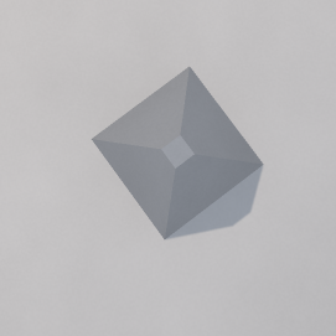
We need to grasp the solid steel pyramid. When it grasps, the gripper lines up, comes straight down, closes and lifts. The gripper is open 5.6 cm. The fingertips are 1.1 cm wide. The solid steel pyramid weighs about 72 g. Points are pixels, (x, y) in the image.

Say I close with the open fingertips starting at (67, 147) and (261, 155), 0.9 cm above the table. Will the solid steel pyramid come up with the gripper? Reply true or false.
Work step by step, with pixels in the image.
Way in: clear.
The fingers overlap it by 0.7 cm from their tips.
They meet a corner or a slope.
That's too steep for friction to hold.
Answer: false
